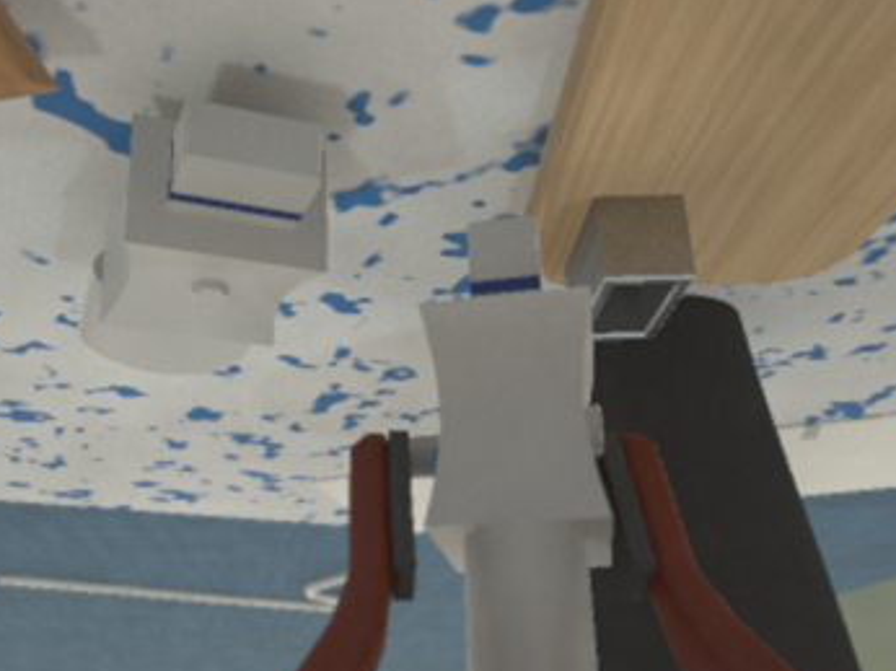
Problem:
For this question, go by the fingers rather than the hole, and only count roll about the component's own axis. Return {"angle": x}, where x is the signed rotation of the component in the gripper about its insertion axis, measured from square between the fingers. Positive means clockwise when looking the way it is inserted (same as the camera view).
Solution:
{"angle": -13.4}

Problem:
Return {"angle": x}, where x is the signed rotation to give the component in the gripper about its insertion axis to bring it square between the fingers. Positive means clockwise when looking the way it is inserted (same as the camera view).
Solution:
{"angle": 13.4}

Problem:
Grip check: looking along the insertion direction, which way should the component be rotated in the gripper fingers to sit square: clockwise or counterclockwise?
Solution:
Clockwise

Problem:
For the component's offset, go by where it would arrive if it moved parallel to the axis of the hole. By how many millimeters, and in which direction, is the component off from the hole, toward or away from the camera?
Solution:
26.8 mm toward the camera

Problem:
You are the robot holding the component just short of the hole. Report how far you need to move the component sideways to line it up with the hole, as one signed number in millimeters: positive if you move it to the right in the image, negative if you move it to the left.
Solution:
+13.6 mm

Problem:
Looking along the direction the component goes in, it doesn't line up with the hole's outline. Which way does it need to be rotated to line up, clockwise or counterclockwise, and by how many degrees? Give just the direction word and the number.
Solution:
clockwise 13.4

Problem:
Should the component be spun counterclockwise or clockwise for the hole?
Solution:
Clockwise

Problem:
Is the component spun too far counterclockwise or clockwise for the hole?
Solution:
Counterclockwise
